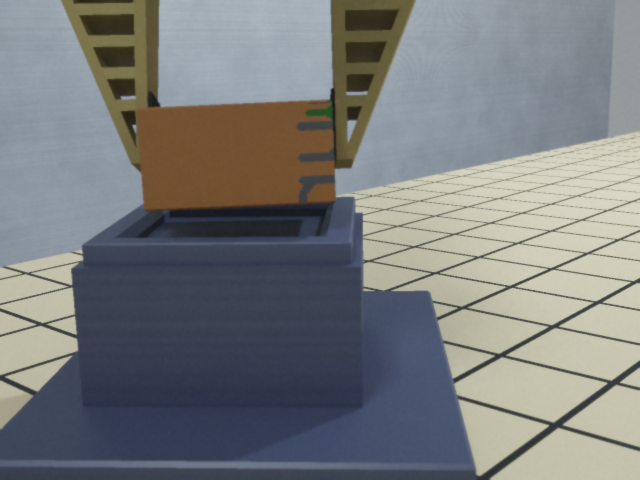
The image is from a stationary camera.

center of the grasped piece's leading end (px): [246, 197]
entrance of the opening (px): [235, 217]
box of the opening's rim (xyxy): [125, 201, 326, 236]
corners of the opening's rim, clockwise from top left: [125, 236], [169, 202], [326, 201], [317, 234]
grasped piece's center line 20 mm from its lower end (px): [241, 112]
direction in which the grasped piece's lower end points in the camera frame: [0.04, 0.99, 0.16]
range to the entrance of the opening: 20.3 cm
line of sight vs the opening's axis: 79 deg
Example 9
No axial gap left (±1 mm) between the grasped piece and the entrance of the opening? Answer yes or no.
no
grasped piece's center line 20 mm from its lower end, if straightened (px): [243, 112]
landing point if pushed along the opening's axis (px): [247, 217]
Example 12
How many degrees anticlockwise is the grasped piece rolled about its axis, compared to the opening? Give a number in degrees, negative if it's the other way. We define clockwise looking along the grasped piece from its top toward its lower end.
4
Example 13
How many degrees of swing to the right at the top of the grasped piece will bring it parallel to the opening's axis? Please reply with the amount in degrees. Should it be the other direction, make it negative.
1
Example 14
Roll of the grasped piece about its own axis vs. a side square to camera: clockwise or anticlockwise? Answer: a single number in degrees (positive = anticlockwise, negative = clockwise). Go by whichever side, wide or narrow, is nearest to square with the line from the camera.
-4
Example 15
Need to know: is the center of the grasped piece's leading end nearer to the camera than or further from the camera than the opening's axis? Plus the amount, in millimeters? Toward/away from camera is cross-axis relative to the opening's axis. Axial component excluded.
nearer, 0.5 mm
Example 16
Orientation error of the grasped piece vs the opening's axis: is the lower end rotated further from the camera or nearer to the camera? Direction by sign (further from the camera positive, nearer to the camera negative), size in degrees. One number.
-4
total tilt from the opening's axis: 4 deg
